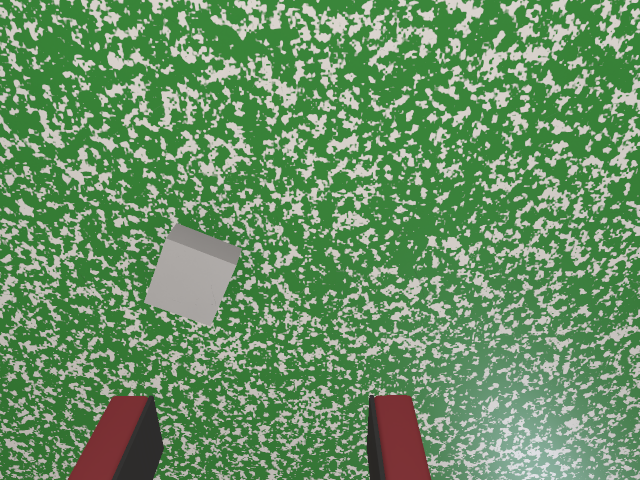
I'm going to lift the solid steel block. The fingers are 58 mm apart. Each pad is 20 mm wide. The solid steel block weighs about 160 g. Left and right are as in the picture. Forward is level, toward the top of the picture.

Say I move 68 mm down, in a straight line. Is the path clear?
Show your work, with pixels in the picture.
Path of the gripper's tip: (263, 422) to (281, 292)
Height above the table: 107 mm to 38 mm
Nothing is in the way.
Answer: Yes.
